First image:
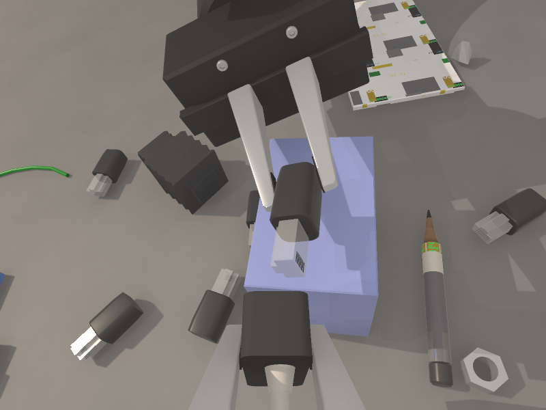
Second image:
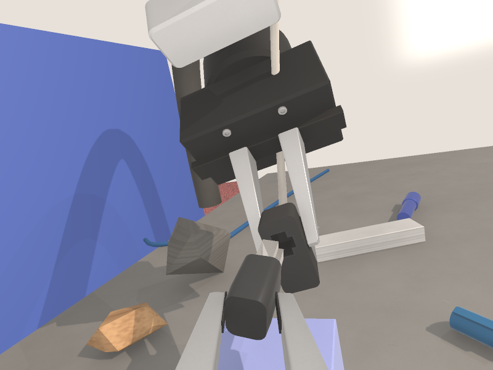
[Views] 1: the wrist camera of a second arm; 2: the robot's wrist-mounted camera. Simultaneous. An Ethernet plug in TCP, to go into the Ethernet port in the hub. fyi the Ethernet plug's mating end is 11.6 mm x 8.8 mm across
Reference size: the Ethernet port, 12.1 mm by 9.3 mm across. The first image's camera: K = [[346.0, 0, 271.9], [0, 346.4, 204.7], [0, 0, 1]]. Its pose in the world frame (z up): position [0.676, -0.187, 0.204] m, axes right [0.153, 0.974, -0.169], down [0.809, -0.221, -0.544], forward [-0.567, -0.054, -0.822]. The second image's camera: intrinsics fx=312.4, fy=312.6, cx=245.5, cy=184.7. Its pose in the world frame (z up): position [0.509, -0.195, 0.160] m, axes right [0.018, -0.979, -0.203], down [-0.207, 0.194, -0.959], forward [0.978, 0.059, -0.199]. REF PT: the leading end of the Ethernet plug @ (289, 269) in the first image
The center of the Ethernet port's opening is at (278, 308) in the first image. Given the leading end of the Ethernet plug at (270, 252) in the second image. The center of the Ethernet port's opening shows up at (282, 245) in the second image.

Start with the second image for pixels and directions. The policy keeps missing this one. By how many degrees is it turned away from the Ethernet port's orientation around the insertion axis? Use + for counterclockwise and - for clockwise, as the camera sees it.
-22°
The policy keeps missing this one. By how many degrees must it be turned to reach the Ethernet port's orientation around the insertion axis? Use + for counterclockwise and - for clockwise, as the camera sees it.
22°
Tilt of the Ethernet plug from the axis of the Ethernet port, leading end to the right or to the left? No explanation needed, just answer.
right
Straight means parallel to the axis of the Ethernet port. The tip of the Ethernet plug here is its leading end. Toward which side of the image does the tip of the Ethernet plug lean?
Right
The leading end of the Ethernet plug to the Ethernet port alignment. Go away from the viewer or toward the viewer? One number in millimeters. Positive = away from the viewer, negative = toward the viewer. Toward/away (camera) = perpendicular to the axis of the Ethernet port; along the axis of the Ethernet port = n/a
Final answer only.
2.0
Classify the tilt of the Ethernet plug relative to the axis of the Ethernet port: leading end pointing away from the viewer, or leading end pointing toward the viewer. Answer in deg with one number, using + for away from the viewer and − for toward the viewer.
-4
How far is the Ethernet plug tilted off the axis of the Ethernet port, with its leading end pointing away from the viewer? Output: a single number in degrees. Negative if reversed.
-4
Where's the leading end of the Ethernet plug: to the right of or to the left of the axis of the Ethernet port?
left
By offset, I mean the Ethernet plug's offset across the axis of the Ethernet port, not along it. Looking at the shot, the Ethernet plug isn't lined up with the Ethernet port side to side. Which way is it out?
Left
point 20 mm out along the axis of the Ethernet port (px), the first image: (277, 250)
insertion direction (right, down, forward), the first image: [0.01, 0.79, -0.61]
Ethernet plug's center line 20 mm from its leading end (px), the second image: (259, 281)
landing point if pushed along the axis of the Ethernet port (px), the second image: (272, 239)
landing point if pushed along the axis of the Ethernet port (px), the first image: (290, 303)
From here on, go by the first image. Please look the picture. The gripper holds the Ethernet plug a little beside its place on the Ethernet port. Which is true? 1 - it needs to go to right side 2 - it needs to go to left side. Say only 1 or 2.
2
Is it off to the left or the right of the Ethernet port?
right
